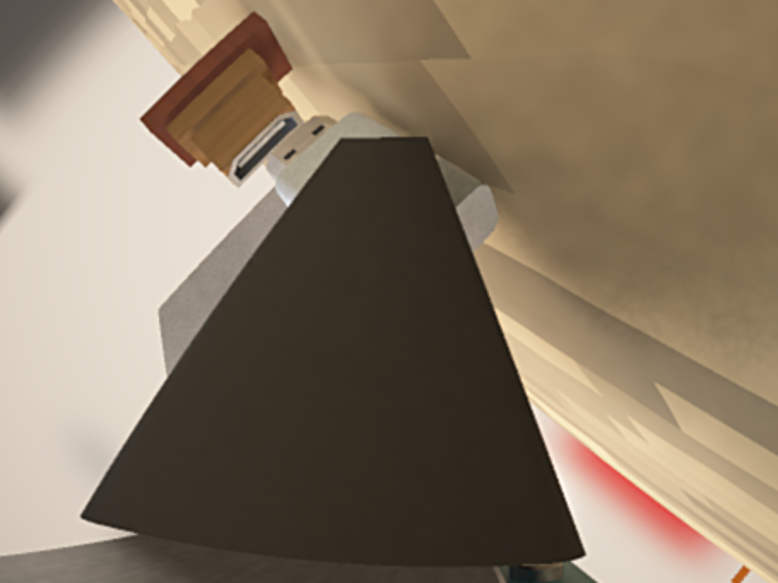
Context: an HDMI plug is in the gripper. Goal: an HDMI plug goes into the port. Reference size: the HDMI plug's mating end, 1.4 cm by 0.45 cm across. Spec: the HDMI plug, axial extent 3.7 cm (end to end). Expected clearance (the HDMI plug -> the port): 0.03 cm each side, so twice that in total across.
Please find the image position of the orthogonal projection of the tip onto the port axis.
[284, 165]
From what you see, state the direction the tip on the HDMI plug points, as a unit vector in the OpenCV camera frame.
[-0.67, -0.45, 0.59]
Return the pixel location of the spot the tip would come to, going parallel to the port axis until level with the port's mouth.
[276, 123]
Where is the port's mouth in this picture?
[264, 146]
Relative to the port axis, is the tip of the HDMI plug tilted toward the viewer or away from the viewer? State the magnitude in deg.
Away, 21°
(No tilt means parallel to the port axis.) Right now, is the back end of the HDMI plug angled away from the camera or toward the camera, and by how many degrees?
Toward the camera, 21 degrees
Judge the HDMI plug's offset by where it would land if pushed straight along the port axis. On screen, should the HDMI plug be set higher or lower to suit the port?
lower
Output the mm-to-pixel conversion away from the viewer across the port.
3.1
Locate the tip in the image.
[297, 142]
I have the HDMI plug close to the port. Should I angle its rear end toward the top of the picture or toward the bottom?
Bottom
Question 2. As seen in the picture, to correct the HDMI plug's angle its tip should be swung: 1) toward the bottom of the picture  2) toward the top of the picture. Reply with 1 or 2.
2
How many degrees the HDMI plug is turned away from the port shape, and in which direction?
6° clockwise
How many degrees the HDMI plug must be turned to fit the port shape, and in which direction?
6° counterclockwise
